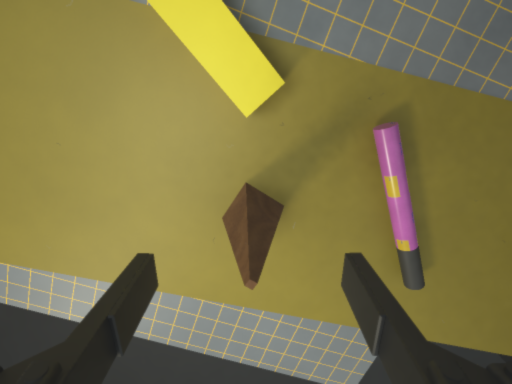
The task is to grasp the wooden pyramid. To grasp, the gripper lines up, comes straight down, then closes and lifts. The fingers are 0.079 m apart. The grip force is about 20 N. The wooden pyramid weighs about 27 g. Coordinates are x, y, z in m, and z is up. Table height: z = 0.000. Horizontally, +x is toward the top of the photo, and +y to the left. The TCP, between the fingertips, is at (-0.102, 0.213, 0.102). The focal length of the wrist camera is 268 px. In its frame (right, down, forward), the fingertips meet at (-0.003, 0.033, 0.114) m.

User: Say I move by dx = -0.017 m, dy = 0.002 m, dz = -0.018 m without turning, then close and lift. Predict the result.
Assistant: It's held firmly, and lifts cleanly.

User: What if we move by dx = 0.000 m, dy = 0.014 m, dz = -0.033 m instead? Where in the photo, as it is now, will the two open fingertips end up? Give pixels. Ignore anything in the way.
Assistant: (151, 232) and (297, 231)

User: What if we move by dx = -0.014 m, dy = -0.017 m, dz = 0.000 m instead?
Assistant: (199, 296) and (377, 296)

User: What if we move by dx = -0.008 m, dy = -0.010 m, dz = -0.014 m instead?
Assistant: (188, 266) and (351, 265)
